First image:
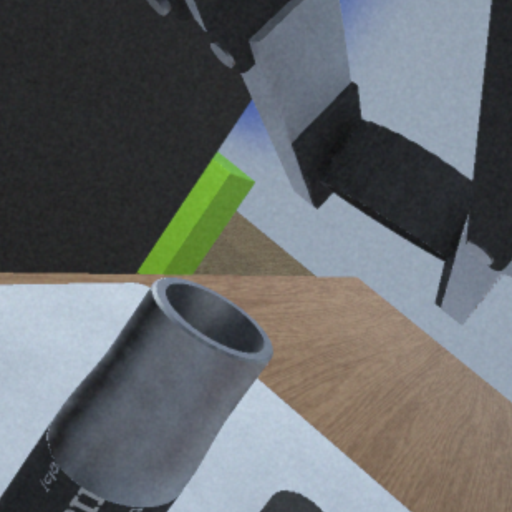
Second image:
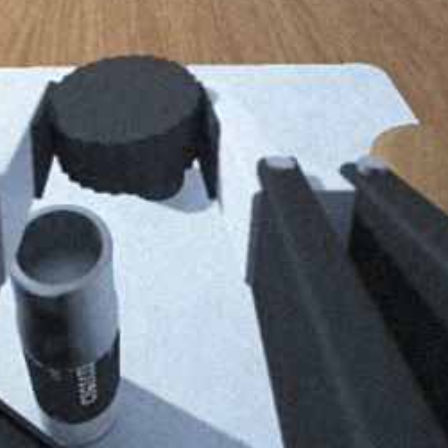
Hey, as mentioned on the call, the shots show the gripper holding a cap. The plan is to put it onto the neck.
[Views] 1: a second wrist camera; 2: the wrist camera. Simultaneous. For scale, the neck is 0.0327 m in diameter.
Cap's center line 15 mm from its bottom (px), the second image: [121, 94]
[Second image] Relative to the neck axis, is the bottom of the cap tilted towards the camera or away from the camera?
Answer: Towards
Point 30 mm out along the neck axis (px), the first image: [287, 217]
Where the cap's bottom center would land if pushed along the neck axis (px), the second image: [128, 244]
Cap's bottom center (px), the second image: [129, 143]
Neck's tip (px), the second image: [59, 245]
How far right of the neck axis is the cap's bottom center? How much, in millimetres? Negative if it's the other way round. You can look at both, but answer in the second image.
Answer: 21.0
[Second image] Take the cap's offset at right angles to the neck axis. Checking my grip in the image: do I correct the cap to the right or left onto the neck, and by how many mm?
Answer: Left, 21.0 mm
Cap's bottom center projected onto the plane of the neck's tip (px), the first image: [281, 373]
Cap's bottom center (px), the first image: [390, 226]
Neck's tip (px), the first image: [217, 317]
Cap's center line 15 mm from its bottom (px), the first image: [425, 168]
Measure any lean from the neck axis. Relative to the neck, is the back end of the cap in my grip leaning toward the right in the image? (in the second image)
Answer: No
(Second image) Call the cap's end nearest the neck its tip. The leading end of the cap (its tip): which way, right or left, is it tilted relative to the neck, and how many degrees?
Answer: Right, 6.1°
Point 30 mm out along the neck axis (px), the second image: [50, 178]
